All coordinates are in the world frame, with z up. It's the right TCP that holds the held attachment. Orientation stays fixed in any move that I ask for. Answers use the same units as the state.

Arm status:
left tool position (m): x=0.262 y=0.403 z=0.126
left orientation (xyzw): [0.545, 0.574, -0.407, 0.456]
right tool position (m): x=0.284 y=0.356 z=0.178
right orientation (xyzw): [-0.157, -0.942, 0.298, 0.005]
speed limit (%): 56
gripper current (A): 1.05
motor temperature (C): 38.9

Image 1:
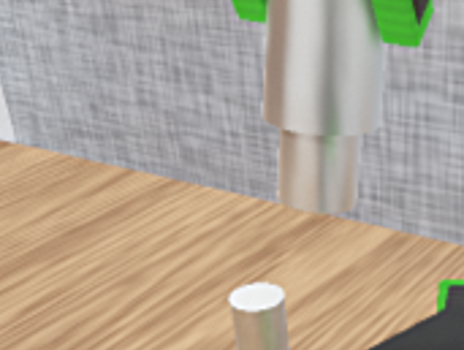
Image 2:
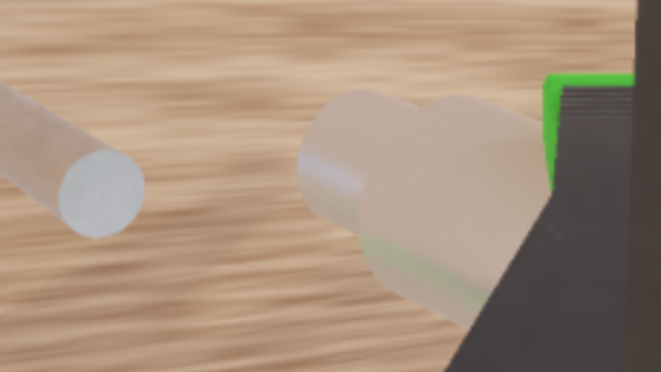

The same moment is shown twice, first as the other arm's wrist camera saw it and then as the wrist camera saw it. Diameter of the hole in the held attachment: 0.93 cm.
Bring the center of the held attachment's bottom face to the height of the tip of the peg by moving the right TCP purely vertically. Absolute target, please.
x=0.284 y=0.356 z=0.171

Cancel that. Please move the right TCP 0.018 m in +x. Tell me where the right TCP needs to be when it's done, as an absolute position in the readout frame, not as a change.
x=0.302 y=0.356 z=0.178
